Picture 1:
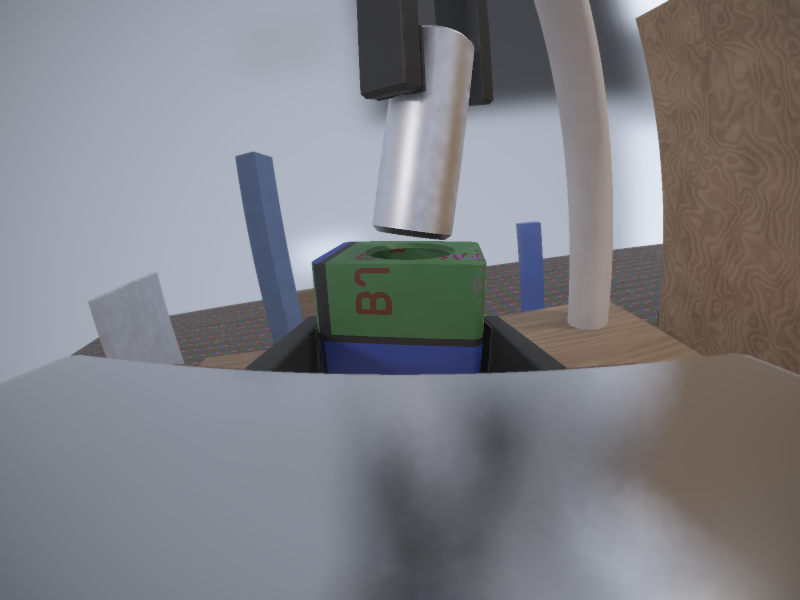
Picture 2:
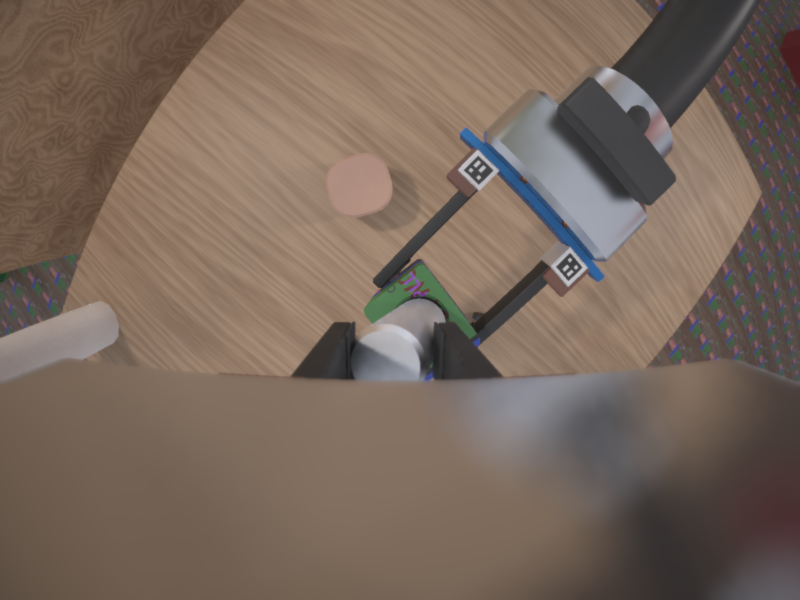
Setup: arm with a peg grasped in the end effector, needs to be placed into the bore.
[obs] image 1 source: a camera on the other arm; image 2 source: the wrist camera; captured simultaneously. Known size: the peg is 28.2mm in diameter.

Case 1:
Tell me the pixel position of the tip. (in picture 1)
(411, 235)

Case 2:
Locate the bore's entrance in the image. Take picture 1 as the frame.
(410, 250)

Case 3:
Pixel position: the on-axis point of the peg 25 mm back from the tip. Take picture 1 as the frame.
(420, 165)

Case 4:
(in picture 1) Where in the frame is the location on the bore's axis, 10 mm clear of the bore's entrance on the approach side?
(409, 222)

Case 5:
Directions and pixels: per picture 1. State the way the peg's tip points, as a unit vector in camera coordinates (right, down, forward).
[-0.13, 0.97, 0.22]

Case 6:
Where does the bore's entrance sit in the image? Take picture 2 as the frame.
(420, 322)

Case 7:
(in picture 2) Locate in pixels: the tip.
(420, 324)

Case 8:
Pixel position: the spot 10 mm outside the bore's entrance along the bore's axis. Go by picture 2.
(420, 327)

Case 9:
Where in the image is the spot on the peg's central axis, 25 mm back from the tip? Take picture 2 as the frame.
(411, 334)

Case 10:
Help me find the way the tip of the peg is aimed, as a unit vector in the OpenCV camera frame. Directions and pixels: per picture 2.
[0.21, -0.12, 0.97]

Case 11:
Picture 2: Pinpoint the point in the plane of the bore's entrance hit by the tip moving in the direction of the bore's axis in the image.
(419, 322)

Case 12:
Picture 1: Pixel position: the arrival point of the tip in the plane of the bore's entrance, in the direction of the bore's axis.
(411, 250)

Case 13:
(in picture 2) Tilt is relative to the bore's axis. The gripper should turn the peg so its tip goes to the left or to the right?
So the tip goes to the left.

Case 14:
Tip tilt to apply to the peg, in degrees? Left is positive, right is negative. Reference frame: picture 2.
+10°

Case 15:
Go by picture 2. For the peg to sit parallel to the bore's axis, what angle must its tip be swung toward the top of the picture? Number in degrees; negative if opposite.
2

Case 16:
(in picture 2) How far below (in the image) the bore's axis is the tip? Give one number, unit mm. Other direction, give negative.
-0.3

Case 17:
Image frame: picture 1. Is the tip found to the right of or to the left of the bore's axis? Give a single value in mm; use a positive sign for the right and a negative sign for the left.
0.5
